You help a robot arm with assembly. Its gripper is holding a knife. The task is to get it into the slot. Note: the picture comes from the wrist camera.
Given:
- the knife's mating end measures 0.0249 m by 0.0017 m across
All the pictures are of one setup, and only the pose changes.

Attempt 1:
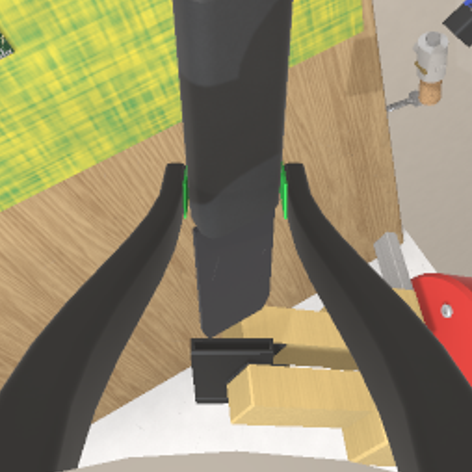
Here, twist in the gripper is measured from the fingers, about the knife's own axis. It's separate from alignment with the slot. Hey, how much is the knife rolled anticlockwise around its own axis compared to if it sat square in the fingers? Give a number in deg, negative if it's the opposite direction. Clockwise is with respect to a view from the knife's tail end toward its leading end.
30
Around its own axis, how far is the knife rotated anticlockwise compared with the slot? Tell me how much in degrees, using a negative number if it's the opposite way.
30
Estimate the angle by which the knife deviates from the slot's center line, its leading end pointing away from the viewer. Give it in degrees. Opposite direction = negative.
0
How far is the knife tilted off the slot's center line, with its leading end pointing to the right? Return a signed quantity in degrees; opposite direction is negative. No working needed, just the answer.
0

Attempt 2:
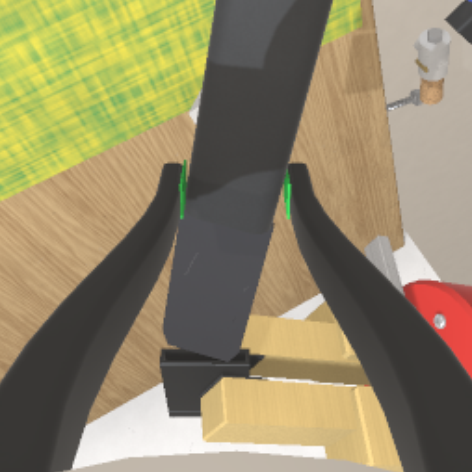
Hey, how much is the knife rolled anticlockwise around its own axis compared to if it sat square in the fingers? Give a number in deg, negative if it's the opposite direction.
-11
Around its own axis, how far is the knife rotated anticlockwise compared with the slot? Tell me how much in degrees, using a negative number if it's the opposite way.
-12
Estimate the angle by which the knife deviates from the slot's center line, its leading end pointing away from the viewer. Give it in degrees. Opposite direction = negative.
-7
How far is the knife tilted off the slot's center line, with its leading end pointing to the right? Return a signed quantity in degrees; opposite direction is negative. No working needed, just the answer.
-10

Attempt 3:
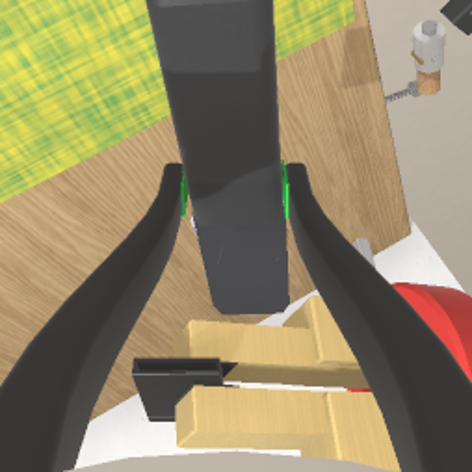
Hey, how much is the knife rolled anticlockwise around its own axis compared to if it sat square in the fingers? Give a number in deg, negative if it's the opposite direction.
0
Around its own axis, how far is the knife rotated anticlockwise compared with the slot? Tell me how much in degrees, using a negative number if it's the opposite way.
0
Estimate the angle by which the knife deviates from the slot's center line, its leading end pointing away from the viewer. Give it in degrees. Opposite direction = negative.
1
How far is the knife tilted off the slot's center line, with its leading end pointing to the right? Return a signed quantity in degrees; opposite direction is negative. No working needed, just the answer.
2

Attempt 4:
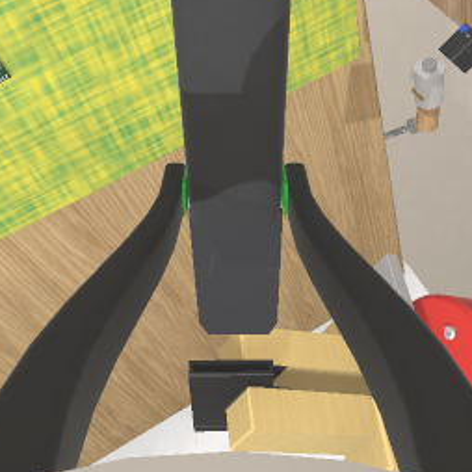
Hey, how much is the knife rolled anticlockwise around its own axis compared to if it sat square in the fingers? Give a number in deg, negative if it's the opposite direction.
0
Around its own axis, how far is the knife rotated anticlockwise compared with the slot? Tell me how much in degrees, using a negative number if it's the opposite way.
-1
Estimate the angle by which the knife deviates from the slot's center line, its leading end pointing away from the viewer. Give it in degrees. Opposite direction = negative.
0
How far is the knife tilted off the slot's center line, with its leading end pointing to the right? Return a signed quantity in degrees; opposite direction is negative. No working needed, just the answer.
1

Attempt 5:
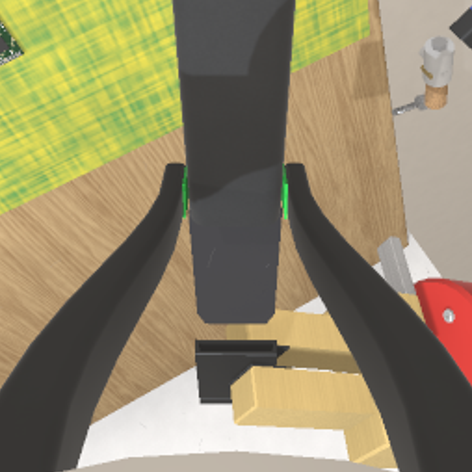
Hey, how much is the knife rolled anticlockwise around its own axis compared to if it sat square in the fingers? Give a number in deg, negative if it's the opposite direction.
0
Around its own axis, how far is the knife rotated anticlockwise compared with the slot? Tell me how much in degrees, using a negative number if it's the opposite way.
0
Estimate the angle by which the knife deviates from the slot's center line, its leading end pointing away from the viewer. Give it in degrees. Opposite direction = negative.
0
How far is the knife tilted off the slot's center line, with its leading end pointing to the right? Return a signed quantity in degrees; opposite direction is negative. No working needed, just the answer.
0

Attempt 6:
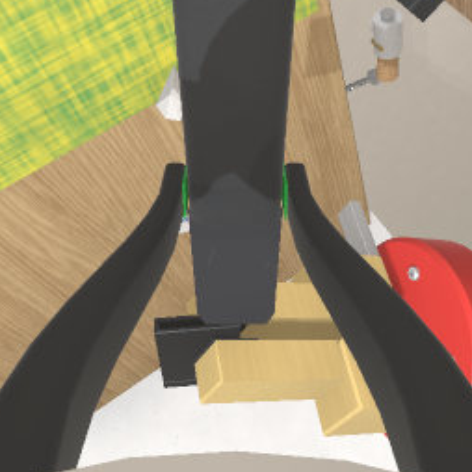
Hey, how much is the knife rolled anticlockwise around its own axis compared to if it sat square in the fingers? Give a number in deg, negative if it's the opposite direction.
0
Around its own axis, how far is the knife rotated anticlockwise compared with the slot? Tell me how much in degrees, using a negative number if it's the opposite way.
-5
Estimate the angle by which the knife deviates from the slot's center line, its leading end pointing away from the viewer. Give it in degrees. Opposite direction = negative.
0
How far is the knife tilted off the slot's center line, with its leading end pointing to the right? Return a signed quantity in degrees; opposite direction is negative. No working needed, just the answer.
0

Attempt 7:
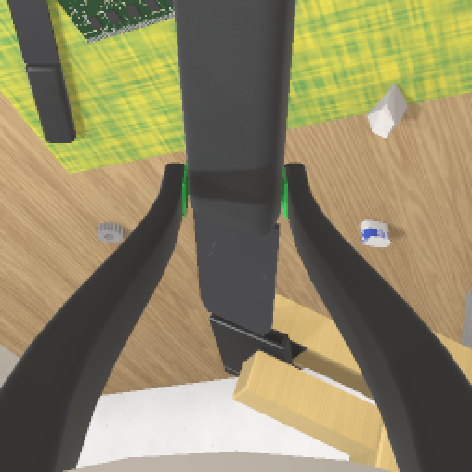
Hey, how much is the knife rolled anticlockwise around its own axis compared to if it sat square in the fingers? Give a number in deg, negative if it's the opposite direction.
-24
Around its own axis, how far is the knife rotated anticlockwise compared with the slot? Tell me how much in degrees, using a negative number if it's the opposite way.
0
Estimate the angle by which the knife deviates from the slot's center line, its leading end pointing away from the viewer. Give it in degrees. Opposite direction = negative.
2
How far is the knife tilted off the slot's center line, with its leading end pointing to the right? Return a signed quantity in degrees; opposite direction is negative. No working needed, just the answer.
-6

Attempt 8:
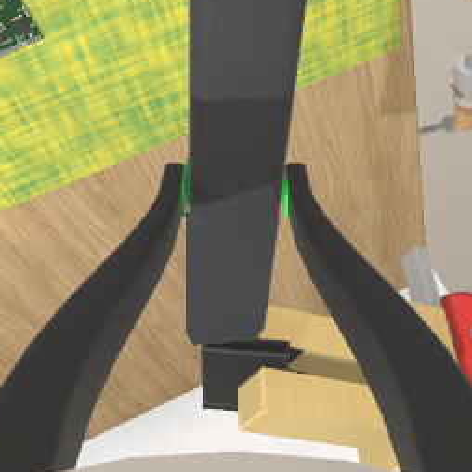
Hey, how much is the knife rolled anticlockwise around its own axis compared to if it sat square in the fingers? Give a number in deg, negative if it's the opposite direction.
7
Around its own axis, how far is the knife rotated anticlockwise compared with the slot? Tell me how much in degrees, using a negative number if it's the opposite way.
10
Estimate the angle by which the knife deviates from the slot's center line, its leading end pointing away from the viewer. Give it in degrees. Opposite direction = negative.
-3
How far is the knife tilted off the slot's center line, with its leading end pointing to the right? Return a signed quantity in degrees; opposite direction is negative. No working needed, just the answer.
-1
